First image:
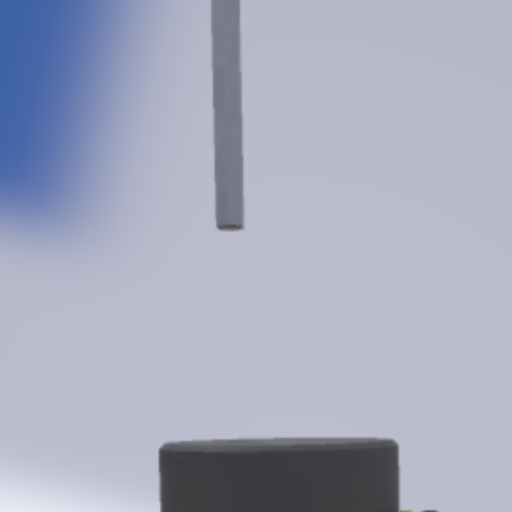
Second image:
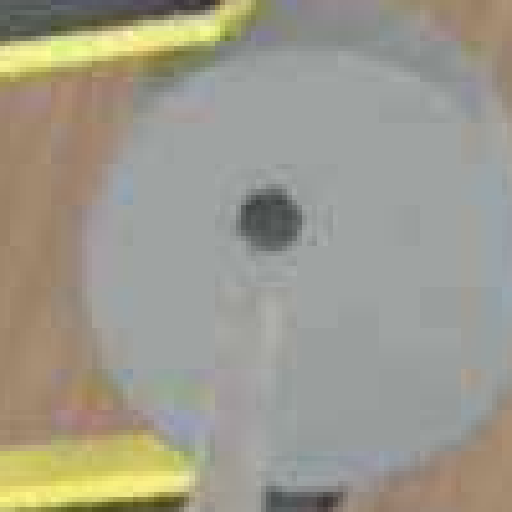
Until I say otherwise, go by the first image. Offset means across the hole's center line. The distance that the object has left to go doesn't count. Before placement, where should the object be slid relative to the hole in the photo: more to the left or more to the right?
It should be slid more to the right.
